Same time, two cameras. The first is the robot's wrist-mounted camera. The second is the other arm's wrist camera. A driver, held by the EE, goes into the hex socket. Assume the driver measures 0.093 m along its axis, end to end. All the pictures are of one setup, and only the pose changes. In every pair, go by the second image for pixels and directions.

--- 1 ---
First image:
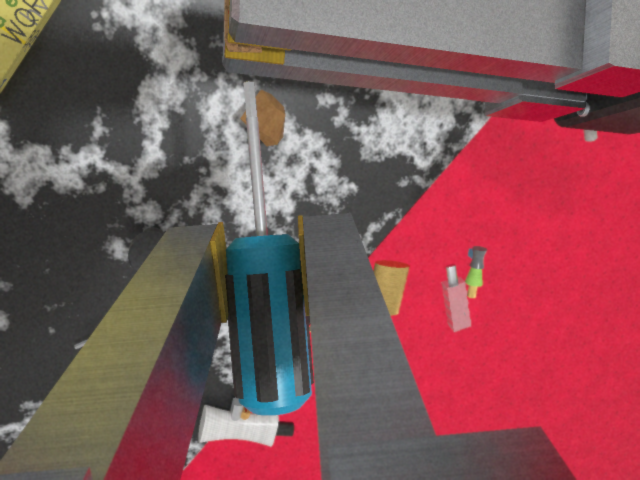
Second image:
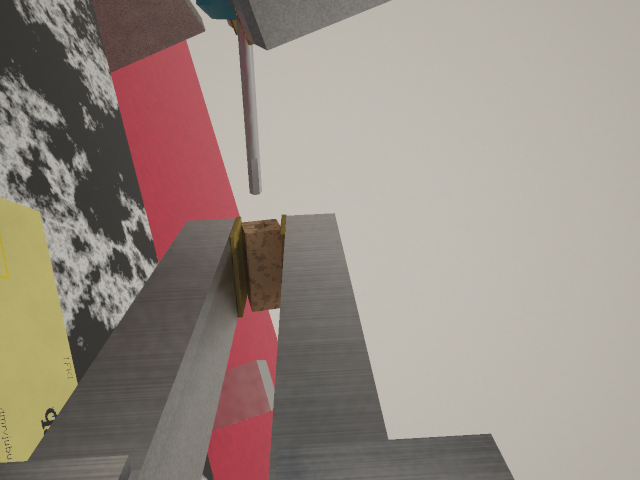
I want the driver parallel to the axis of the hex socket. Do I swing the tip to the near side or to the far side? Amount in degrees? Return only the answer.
5 deg to the near side

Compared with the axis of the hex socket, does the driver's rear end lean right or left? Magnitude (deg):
1 deg right

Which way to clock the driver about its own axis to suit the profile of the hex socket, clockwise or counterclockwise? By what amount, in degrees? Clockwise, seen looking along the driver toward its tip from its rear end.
0 deg

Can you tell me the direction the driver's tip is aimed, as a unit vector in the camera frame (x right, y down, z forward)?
[0.01, 0.89, 0.45]

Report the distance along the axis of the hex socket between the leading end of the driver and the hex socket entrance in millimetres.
10 mm

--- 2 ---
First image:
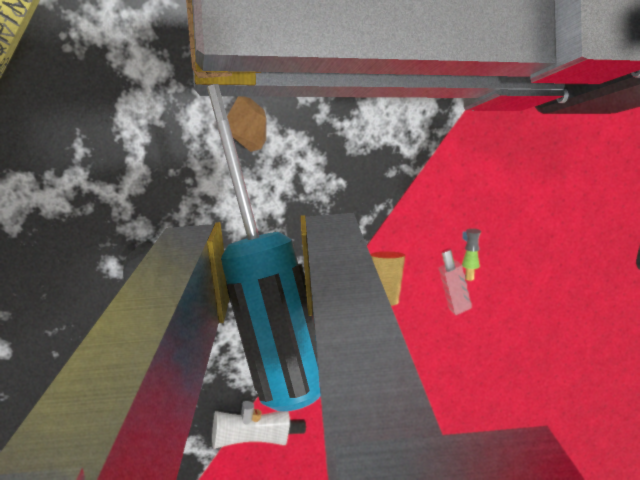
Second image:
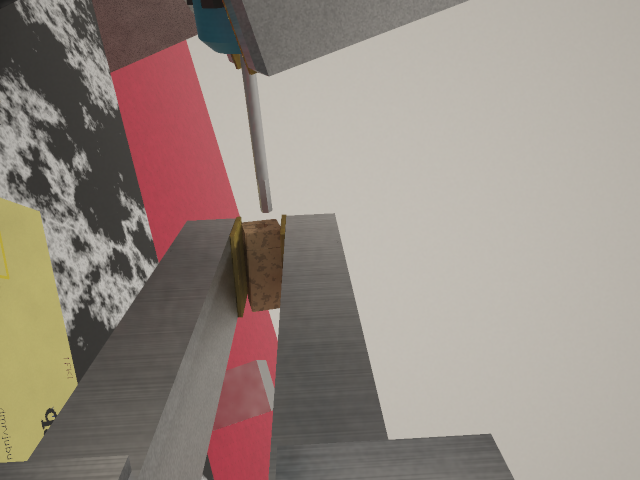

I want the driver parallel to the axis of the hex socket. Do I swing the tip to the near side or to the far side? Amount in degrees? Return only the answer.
10 deg to the near side

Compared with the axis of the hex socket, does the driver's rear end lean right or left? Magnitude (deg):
3 deg left

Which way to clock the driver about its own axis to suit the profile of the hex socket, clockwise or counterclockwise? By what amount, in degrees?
20 deg counterclockwise

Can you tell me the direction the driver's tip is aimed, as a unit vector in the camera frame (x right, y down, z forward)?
[0.06, 0.85, 0.53]

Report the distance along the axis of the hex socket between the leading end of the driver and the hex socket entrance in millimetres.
4 mm

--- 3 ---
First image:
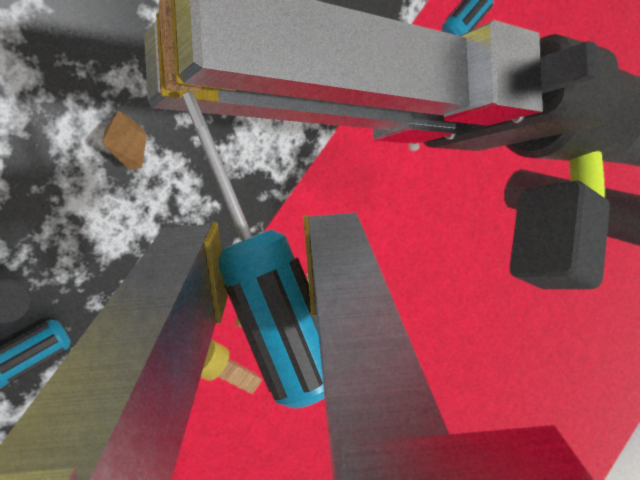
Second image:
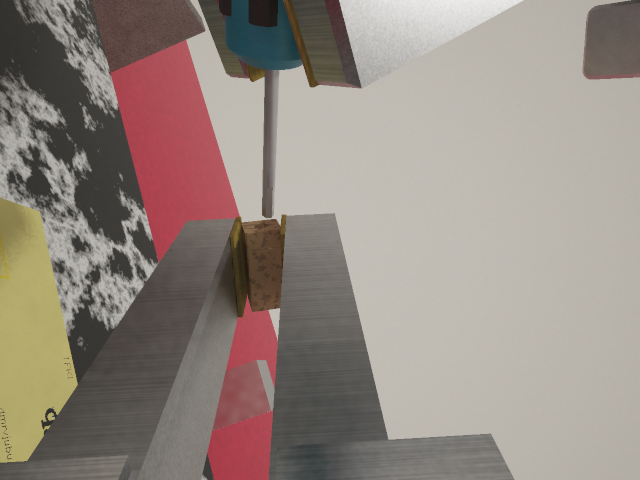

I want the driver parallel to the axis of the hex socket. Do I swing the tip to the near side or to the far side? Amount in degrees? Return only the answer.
17 deg to the near side

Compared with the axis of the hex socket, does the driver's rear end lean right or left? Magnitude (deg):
5 deg right

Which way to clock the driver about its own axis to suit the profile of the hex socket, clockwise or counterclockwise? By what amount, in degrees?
0 deg

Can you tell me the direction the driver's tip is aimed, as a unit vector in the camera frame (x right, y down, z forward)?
[-0.08, 0.79, 0.61]

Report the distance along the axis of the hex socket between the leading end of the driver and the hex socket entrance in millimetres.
3 mm

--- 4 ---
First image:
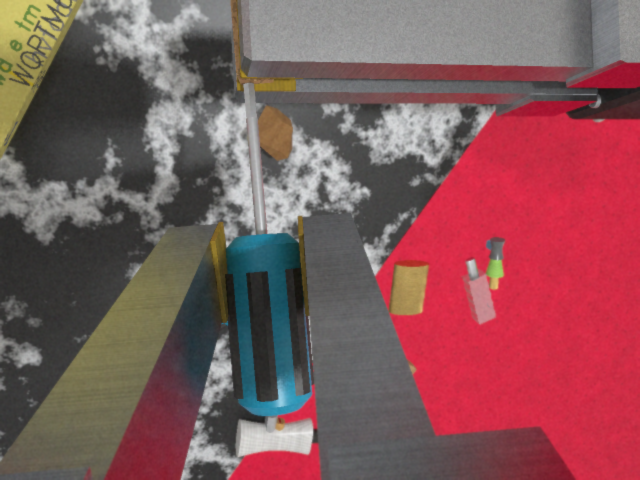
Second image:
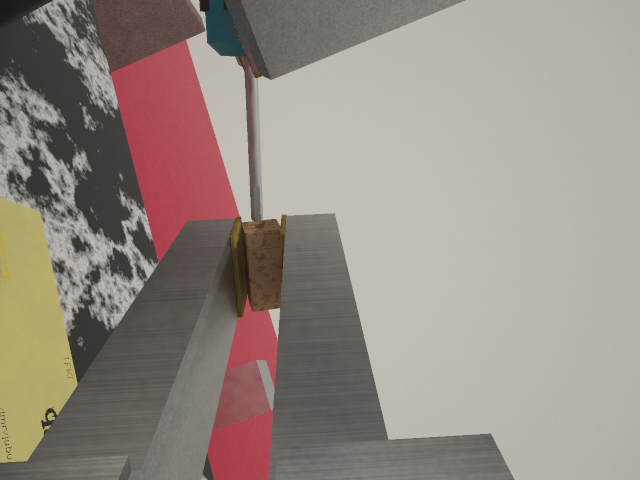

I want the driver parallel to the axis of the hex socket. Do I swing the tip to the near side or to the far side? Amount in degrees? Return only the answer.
0 deg

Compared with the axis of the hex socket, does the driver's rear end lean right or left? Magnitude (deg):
2 deg right

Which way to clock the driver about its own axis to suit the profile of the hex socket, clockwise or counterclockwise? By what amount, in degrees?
1 deg counterclockwise

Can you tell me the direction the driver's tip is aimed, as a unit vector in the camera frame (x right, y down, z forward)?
[0.00, 0.93, 0.36]

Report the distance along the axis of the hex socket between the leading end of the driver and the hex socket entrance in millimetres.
1 mm
